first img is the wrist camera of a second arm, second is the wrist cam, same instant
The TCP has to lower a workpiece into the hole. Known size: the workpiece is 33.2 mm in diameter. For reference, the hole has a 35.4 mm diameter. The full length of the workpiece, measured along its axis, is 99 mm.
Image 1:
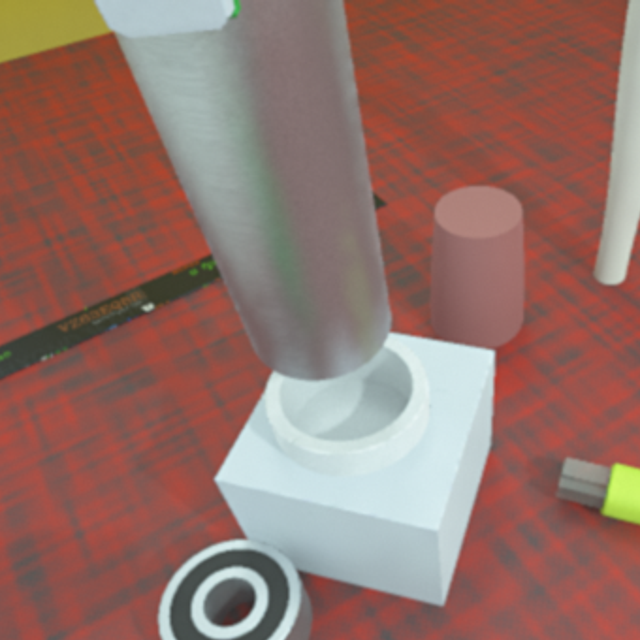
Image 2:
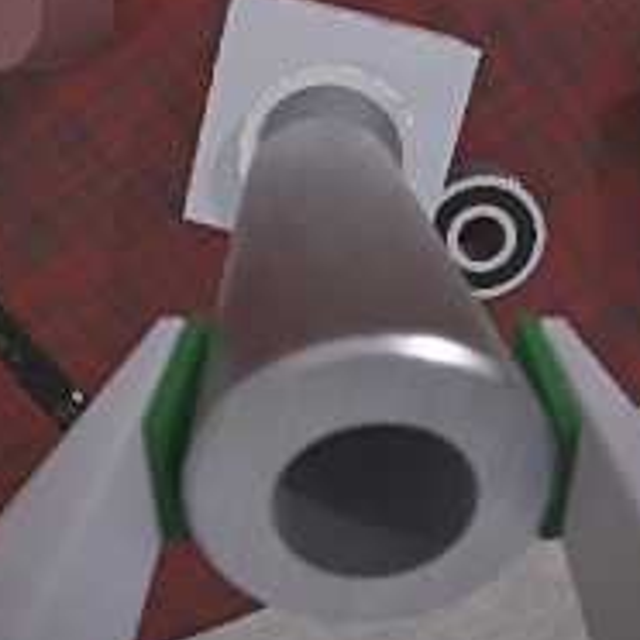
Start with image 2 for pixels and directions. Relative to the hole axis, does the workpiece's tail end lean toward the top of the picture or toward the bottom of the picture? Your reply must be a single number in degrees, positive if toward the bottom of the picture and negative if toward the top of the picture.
0.3

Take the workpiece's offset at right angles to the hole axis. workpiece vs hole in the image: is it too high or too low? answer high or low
low

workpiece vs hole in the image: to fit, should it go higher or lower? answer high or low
high

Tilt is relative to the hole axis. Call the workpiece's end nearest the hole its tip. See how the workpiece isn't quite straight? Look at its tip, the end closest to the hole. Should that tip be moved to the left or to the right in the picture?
Right

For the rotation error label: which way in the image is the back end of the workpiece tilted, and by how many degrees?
Right, 5.3°
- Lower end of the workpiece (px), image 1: [321, 324]
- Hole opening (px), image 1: [346, 387]
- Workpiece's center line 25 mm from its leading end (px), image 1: [297, 241]
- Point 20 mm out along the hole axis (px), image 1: [333, 331]
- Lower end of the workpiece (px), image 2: [323, 196]
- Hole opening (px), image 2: [327, 159]
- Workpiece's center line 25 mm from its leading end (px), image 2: [329, 235]
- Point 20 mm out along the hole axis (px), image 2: [323, 181]
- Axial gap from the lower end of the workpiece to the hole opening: 22 mm
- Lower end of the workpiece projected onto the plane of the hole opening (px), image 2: [327, 170]
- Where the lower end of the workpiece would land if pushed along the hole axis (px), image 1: [336, 387]
